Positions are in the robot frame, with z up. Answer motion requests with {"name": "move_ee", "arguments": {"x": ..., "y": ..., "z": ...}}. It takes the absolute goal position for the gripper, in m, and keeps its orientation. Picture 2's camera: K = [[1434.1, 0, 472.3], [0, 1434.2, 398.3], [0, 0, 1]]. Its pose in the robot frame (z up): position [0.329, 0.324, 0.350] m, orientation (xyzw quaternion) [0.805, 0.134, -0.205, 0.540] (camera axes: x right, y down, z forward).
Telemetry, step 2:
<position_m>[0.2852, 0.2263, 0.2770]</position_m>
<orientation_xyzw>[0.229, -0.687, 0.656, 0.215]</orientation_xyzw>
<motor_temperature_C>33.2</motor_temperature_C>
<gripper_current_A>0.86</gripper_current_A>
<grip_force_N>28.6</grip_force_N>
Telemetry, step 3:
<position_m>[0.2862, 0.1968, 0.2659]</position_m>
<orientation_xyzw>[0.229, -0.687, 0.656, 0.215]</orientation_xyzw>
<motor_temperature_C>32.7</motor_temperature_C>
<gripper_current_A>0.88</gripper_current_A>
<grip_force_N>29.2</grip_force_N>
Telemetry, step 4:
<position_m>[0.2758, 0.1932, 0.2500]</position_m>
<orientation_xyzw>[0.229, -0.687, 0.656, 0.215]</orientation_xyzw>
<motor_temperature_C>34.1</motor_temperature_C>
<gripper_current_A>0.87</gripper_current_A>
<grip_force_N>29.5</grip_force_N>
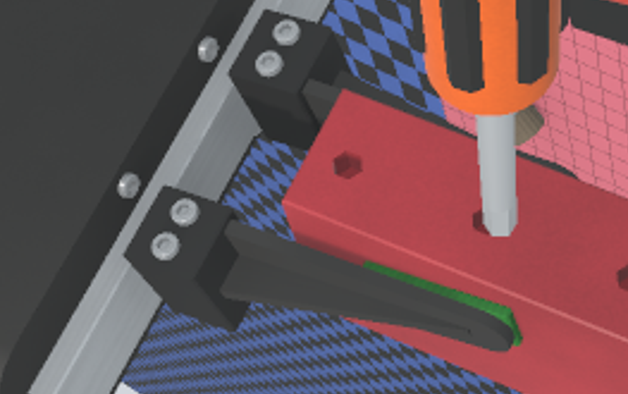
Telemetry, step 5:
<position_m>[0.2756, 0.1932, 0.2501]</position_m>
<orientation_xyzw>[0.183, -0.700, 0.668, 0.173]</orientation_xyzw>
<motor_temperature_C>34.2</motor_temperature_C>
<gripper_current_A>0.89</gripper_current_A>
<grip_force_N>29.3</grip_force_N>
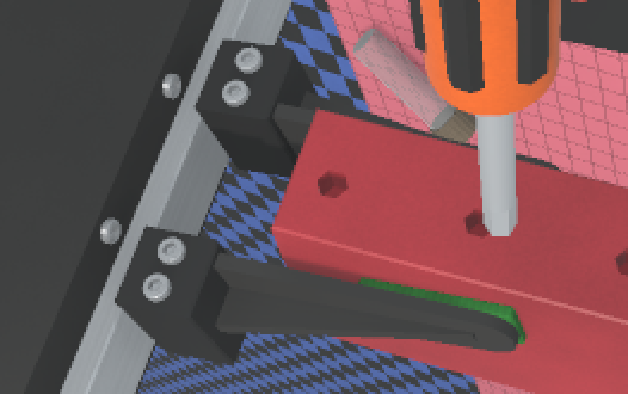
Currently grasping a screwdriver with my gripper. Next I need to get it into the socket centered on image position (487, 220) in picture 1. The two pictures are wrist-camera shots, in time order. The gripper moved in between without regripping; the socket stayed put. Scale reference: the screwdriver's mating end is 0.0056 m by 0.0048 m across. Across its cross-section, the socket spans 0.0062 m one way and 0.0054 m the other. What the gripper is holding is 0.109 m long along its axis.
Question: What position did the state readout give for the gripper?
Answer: [0.2756, 0.1932, 0.2501]
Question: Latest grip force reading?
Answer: 29.3 N
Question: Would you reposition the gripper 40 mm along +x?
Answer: {"name": "move_ee", "arguments": {"x": 0.3156, "y": 0.1932, "z": 0.2501}}
